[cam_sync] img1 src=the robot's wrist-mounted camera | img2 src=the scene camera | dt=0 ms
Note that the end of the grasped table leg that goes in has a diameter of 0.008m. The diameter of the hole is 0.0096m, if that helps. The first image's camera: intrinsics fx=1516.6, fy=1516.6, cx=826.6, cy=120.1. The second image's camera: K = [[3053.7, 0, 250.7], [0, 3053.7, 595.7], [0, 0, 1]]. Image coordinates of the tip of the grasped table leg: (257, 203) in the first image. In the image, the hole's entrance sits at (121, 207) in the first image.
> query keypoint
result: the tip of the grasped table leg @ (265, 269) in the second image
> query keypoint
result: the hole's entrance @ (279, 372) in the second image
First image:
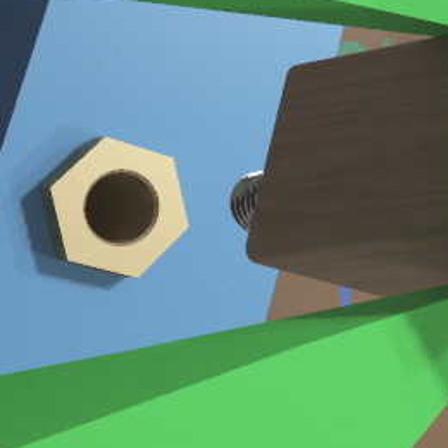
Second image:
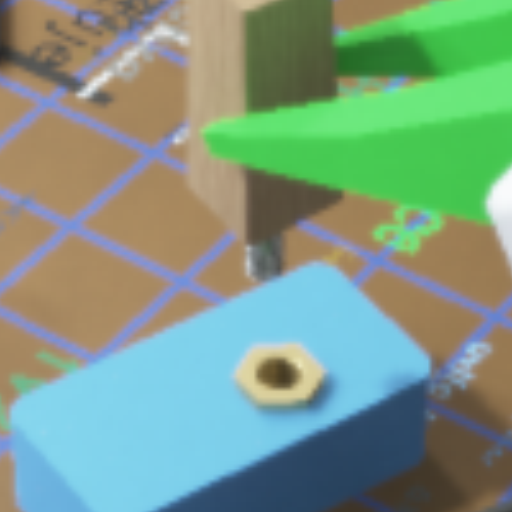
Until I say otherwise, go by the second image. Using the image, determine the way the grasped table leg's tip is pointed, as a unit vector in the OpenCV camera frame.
[0.02, 0.60, 0.80]

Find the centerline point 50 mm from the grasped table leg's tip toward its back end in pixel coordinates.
(261, 89)

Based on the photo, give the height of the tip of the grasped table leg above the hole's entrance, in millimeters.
27.2 mm

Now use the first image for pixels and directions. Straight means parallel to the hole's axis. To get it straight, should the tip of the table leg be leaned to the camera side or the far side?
Lean it 2° to the camera side.

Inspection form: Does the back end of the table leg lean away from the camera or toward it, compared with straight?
The back end leans 2° toward the camera.

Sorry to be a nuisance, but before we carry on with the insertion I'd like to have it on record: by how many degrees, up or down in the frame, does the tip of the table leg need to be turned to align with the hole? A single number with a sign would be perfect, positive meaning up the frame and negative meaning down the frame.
+4°

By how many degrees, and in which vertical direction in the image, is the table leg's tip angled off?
4° down

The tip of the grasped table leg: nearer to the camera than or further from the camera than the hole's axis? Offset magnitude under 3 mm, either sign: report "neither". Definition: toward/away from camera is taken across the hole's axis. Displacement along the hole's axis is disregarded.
further

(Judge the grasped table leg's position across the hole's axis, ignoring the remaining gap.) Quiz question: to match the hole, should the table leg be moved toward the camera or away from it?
Toward it

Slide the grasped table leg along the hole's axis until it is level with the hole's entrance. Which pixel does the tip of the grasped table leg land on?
(151, 205)

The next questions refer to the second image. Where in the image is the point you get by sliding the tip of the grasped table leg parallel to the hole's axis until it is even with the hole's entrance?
(263, 364)

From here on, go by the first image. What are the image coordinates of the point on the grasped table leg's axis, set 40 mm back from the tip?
(443, 172)

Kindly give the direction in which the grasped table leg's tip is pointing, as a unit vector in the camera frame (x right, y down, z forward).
[-0.75, 0.12, 0.65]

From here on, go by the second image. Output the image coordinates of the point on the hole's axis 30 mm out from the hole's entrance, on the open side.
(281, 266)

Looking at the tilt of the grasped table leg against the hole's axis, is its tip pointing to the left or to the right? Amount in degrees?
right, 1°

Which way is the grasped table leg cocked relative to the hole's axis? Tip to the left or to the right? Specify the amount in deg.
right, 1°
